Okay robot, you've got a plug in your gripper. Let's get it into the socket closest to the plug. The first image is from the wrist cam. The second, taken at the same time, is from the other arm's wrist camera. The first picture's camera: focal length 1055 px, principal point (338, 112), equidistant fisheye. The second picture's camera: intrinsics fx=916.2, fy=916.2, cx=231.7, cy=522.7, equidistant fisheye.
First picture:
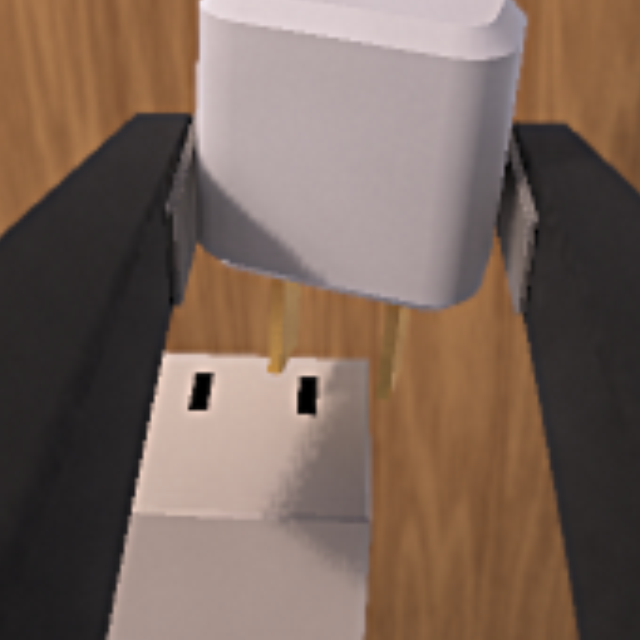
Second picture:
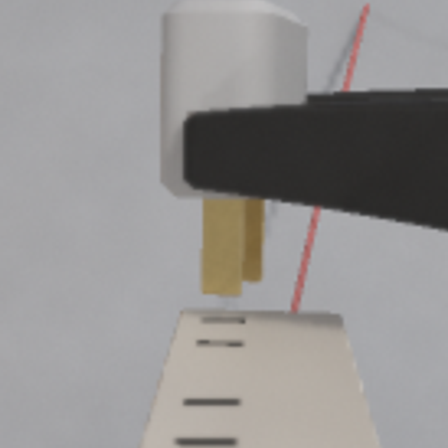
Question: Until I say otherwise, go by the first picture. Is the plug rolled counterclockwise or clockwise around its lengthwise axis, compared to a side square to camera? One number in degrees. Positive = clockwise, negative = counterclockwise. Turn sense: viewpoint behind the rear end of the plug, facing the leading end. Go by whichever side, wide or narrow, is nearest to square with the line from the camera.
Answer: 13
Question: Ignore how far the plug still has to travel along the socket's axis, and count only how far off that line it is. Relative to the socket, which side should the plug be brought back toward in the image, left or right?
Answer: Left
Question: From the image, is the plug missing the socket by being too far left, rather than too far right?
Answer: No
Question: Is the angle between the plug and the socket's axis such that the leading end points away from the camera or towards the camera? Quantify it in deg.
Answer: 0°
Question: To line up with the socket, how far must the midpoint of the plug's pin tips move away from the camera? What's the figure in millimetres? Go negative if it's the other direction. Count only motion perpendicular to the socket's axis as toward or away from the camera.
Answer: 2
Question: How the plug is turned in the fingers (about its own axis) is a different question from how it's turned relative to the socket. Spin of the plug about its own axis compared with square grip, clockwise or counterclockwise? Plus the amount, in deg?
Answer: clockwise, 15°
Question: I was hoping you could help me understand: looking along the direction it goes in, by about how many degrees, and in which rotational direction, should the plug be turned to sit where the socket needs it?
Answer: 15° counterclockwise
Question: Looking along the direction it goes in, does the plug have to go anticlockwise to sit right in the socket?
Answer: Yes
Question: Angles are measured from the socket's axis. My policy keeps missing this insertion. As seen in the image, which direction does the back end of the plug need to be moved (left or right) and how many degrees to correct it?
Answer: Left, 3 degrees
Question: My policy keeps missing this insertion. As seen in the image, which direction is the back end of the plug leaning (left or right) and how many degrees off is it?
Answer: Right, 3 degrees
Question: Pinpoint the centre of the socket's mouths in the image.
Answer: (254, 393)
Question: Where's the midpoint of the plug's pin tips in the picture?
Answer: (335, 372)
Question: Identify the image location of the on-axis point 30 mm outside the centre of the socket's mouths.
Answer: (248, 172)
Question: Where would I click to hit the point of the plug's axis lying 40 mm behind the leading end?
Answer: (362, 48)
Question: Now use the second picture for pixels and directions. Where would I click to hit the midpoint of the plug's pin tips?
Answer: (233, 287)
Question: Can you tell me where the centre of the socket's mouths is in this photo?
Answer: (221, 331)
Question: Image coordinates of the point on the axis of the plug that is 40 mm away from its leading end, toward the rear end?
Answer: (238, 46)
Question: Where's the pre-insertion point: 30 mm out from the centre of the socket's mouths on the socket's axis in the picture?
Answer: (224, 141)
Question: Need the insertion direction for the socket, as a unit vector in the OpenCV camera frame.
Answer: [-0.02, 0.88, 0.48]
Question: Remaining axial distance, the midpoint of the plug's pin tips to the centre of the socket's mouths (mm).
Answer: 5 mm
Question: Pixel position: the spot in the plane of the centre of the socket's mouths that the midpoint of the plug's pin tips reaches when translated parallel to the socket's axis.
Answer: (232, 315)
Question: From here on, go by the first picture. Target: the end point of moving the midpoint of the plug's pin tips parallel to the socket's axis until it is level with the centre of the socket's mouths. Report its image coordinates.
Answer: (334, 403)
